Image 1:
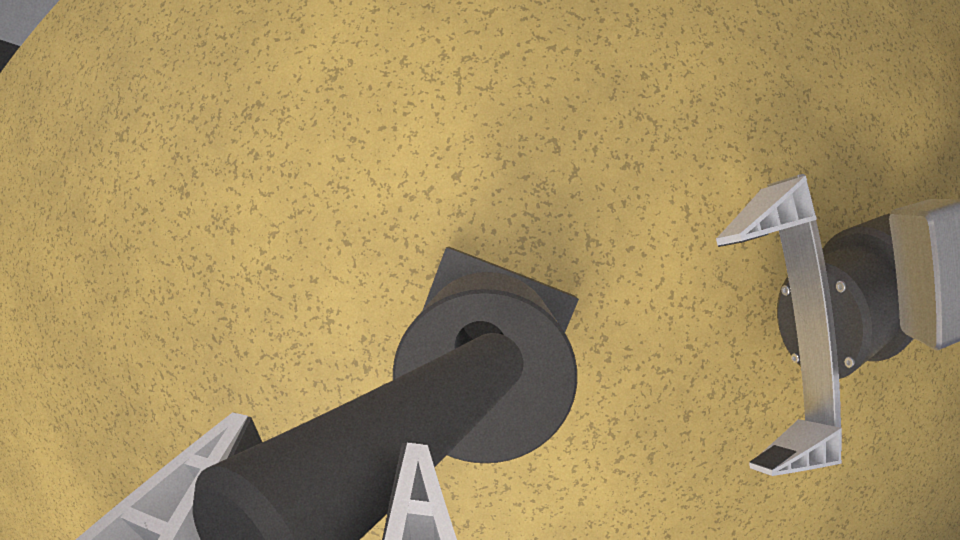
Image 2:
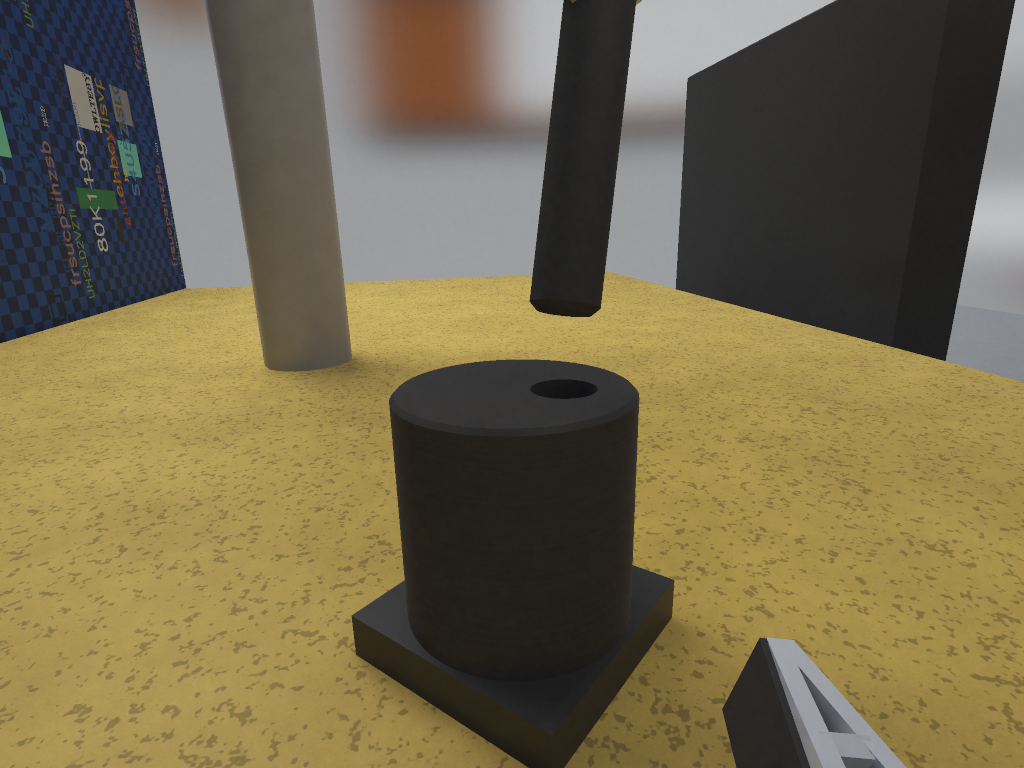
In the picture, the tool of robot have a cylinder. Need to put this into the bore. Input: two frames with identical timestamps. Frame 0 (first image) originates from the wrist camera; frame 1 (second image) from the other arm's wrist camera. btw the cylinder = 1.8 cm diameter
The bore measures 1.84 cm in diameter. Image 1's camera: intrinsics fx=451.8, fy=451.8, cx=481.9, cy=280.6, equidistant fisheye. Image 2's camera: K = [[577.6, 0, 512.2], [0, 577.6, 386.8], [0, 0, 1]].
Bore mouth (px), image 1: [480, 346]
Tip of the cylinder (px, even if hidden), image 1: [496, 361]
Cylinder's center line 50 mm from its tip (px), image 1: [426, 412]
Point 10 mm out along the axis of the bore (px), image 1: [479, 354]
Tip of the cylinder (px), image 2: [563, 313]
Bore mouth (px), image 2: [563, 388]
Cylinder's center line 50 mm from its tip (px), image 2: [586, 113]
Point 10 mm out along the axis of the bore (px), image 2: [563, 352]
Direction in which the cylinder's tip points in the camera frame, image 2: [-0.11, 0.99, 0.02]
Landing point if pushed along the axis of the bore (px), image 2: [563, 394]
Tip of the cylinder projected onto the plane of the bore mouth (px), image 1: [495, 343]
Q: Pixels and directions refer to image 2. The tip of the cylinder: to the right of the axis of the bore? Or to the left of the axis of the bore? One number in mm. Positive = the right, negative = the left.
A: 0.0
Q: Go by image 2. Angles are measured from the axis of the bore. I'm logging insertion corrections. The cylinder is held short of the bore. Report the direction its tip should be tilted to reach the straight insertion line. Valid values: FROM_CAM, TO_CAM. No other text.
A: FROM_CAM
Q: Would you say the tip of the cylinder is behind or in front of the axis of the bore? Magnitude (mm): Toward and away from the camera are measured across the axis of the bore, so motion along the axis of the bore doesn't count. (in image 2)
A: In front, 5.4 mm
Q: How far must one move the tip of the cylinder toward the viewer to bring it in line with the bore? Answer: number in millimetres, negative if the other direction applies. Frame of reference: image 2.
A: -5.4
